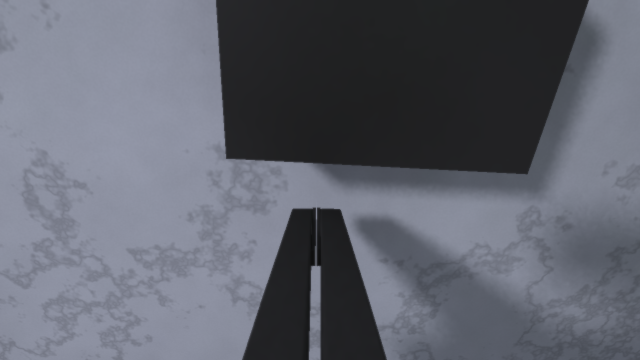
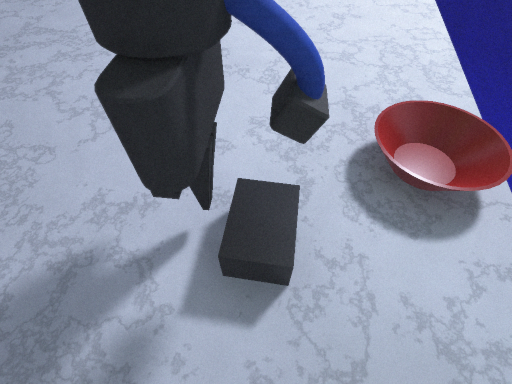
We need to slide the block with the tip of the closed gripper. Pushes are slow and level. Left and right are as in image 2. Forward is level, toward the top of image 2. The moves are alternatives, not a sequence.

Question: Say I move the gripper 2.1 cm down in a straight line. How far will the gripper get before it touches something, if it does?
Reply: All the way

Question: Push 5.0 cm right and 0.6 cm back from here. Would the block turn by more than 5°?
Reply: Yes

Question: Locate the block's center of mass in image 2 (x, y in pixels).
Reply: [262, 229]

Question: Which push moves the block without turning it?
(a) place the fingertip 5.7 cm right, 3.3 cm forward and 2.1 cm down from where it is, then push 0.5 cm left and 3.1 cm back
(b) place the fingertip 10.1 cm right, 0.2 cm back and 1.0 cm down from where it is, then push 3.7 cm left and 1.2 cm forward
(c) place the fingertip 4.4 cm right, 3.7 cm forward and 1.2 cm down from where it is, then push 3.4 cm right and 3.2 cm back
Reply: (a)

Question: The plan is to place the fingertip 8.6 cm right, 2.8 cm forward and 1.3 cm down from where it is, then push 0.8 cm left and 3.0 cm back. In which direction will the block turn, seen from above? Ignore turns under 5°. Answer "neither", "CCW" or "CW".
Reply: CW

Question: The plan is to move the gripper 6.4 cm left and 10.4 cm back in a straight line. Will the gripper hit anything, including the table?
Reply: No.

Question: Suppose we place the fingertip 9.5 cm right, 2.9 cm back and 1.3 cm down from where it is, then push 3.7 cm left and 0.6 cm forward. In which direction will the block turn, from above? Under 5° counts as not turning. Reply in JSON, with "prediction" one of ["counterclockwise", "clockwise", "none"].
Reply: {"prediction": "none"}

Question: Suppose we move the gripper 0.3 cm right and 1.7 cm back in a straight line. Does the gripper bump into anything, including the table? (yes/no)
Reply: no

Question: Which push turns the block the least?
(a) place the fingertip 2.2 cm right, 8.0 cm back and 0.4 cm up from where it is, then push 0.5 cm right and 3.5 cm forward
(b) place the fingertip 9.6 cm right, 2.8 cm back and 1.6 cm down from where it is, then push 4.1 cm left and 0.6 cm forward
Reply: (b)

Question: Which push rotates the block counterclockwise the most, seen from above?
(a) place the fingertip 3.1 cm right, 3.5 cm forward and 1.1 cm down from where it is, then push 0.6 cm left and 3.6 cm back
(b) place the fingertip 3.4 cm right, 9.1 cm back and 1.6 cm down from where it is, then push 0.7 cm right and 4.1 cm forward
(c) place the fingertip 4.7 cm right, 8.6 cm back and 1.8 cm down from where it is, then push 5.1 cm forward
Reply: (a)
